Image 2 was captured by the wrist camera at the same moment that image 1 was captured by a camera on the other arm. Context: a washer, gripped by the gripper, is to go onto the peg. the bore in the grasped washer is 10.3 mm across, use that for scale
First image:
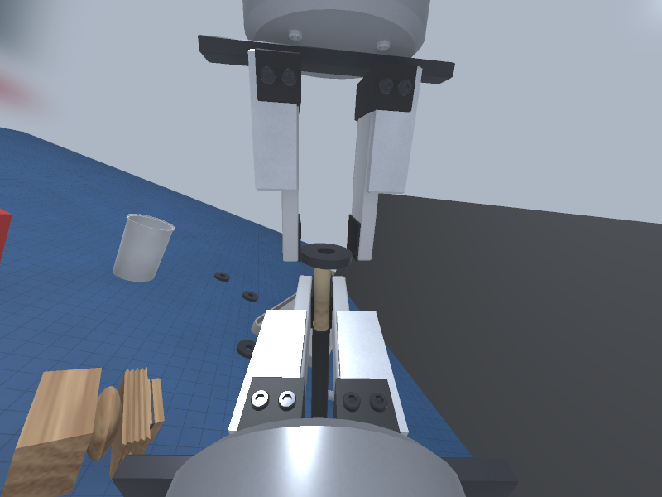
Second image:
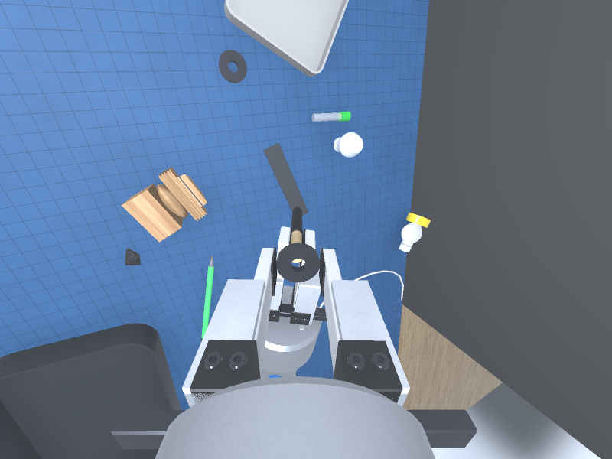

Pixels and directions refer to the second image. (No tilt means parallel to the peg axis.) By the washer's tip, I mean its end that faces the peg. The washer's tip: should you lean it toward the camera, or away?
away
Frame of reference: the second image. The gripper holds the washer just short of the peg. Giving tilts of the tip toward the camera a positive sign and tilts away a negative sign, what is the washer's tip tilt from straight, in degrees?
+5°
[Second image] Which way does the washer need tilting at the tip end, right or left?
Right
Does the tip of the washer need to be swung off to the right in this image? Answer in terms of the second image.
Yes.
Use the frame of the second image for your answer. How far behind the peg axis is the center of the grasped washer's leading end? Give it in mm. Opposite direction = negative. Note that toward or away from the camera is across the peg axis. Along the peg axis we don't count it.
1
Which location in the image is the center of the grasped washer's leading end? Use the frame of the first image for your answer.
[325, 259]
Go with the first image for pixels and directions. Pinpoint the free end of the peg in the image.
[322, 264]
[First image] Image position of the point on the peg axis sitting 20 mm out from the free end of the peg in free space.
[323, 229]
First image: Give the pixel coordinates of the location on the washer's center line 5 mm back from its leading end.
[326, 251]
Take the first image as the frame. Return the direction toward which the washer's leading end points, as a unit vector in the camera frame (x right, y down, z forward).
[-0.09, 0.95, 0.31]
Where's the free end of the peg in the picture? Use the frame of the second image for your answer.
[295, 257]
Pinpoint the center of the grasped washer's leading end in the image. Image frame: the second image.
[298, 260]
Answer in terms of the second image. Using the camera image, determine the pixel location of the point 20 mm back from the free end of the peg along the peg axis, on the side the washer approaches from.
[295, 273]
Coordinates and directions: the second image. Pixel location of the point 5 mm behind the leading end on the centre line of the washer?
[298, 265]
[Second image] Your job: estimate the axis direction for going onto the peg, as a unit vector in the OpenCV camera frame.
[-0.01, -0.37, 0.93]
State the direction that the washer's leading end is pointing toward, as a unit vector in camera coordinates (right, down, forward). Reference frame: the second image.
[-0.06, -0.45, 0.89]
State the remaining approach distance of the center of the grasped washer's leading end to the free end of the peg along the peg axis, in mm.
3 mm
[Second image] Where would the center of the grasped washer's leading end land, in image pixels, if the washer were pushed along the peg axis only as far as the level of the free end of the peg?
[298, 258]
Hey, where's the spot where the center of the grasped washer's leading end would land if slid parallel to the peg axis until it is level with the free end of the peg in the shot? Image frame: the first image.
[325, 265]
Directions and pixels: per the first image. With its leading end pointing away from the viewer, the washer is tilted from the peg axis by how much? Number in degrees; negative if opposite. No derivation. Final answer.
5
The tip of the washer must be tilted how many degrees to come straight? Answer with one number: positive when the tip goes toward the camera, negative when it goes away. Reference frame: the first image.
+5°
